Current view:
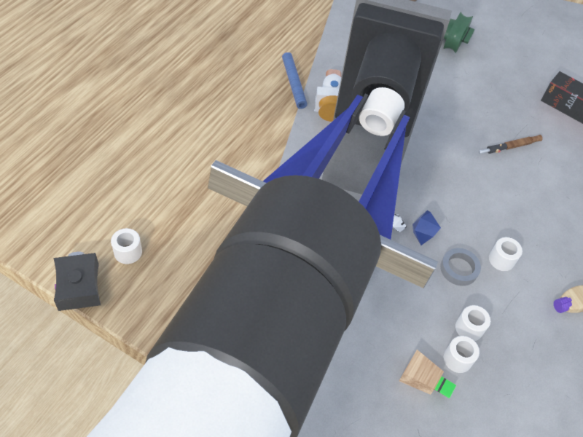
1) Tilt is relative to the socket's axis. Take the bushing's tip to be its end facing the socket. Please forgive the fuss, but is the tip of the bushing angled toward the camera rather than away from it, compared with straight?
Yes

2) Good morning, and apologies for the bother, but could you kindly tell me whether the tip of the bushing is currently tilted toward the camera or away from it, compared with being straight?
Toward

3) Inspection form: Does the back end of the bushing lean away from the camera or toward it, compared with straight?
The back end leans 5° away from the camera.

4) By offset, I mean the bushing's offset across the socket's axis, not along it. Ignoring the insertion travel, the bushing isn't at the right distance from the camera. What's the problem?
It's too close to the camera.

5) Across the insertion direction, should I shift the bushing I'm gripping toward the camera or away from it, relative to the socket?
I should shift it away from the camera.

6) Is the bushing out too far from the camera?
No

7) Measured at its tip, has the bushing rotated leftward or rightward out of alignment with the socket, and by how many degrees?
Rightward, 9°

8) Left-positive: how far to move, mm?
4 mm

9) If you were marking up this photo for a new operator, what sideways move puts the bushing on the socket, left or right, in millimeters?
Left, 4 mm

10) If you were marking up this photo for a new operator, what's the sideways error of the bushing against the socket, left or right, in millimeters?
Right, 4 mm
